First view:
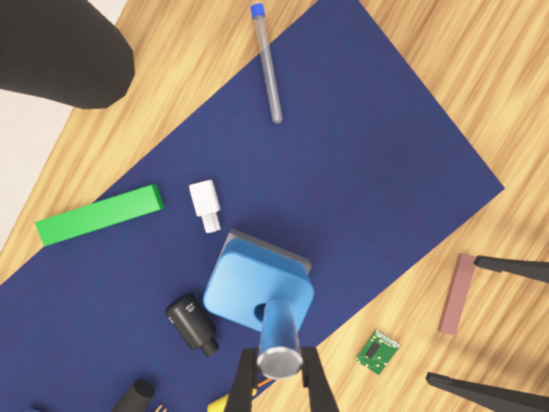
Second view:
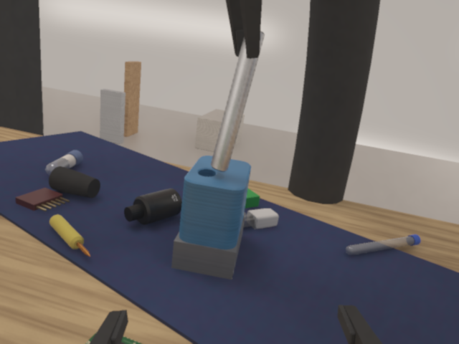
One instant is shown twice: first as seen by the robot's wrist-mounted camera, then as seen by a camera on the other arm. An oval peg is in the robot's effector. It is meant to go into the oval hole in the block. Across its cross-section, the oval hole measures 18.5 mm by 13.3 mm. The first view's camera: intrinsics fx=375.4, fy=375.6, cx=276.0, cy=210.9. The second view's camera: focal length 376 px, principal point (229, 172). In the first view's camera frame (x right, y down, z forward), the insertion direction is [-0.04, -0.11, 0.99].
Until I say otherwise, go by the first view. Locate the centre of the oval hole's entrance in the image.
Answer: (267, 314)
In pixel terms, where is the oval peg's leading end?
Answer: (278, 307)
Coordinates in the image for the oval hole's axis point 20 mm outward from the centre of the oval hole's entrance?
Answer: (267, 326)
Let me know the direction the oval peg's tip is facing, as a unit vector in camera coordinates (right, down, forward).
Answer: [0.00, 0.03, 1.00]
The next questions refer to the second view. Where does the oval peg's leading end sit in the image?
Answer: (218, 168)
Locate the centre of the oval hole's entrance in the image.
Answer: (207, 172)
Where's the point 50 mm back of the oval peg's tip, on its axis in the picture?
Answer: (236, 101)
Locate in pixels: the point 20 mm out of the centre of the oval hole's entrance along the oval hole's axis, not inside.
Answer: (210, 146)
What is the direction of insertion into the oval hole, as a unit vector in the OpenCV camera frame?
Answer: [-0.13, 0.94, 0.33]
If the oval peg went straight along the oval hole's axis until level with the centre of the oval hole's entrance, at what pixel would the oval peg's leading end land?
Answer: (217, 175)
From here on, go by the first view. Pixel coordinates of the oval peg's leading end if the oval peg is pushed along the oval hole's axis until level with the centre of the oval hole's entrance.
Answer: (278, 304)
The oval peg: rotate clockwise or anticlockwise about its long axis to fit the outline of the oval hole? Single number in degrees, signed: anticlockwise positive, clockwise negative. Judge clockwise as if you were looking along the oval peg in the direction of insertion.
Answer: -24
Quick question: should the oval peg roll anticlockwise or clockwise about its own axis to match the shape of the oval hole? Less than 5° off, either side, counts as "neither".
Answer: Clockwise
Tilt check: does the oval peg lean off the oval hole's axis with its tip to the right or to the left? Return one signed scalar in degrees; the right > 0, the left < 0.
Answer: 1
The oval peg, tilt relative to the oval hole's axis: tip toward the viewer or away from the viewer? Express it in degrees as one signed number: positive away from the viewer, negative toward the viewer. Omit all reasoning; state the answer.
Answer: 8
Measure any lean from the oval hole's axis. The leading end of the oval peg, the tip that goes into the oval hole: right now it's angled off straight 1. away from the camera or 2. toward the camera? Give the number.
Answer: 1
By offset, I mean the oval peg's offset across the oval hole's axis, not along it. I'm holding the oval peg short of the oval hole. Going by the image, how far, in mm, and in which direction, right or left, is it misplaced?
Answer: 7.5 mm, right
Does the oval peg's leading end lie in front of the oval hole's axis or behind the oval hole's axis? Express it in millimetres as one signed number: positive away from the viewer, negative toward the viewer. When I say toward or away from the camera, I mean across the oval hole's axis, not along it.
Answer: -6.0
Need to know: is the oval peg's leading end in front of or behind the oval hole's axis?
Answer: In front
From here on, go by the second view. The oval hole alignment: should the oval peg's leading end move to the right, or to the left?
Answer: Left
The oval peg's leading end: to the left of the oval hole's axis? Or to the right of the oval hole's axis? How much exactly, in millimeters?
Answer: Right, 8.1 mm
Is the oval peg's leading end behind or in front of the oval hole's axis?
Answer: In front
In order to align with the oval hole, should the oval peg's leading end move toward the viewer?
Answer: No
